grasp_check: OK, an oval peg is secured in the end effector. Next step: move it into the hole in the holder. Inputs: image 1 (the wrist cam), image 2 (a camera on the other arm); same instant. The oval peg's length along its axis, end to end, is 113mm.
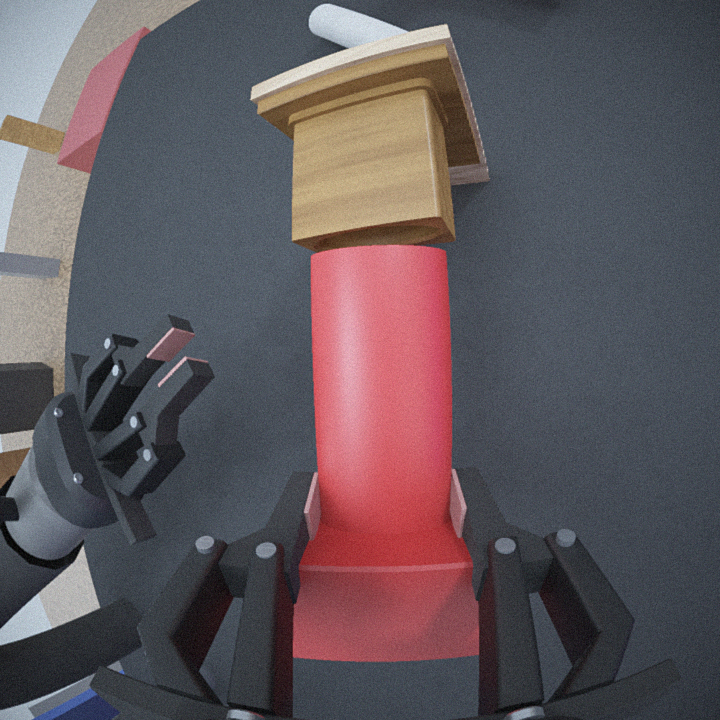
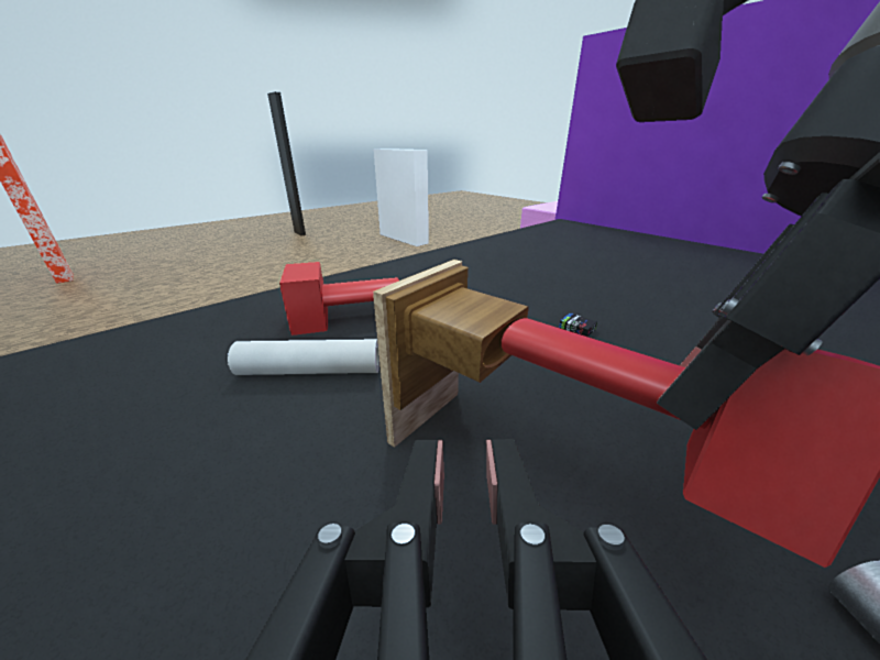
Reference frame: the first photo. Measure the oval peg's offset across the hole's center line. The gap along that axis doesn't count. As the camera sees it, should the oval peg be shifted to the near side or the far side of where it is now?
the far side

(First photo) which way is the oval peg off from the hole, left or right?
right

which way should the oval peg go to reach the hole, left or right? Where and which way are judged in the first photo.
left

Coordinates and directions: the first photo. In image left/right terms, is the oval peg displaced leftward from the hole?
No
